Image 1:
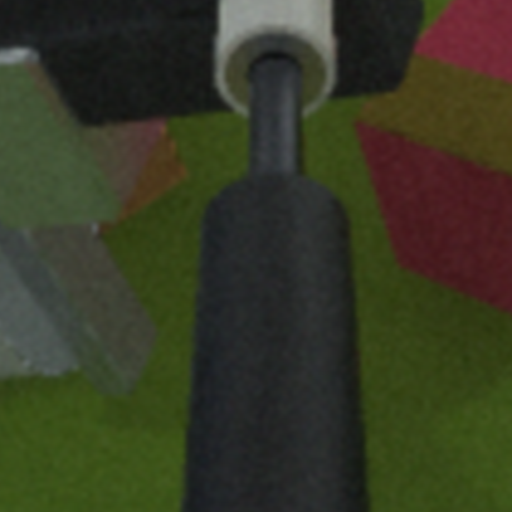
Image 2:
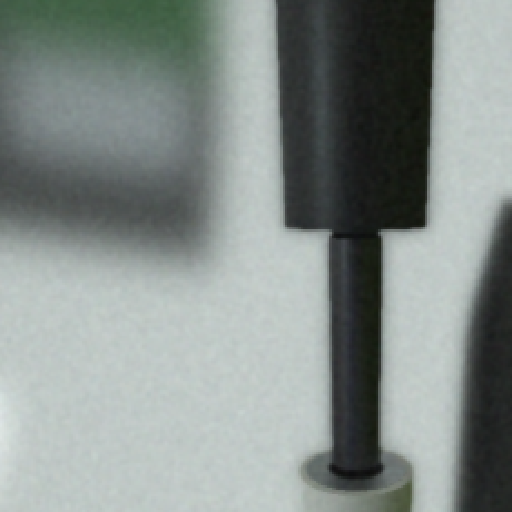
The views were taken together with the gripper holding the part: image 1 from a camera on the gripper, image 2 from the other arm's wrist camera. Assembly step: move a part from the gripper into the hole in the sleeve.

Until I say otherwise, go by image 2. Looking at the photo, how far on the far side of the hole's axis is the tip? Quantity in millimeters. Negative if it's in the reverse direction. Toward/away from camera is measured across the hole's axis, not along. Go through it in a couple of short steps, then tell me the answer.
Image 2: tip at (355, 465), hole at (356, 467)
Image 1: tip at (276, 74), hole at (275, 74)
Let g be the gap along the axis, d the offset away from image 2's camera, and s the offset to the right in image 2
s ≈ 0.0 mm
In image 2 it looks 0.2 mm out along the axis: 0.9 g + 0.43 d = 0.2
In image 1 it looks 0.1 mm across the axis (right is positive): 0.93 d + 0.36 s = 0.1
Solving: g = 0.2 mm, d = 0.1 mm
Answer: +0.1
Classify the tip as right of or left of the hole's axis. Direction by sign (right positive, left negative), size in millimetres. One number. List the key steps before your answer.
Tip at (355, 465), hole at (356, 467)
Gap along the axis ≈ 0.2 mm
Pushed straight in, it lands at (355, 467)
Its miss has a component of 0.4 px left
Scale that way ≈ 12.65 px/mm
Offset = 0.4 / 12.65 = 0.0 mm
Answer: 0.0
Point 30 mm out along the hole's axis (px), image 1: (273, 366)
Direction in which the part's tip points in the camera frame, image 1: [0.01, -0.61, 0.79]
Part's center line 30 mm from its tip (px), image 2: (355, 27)
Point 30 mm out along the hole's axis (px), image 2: (356, 29)
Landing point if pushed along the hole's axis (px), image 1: (276, 73)
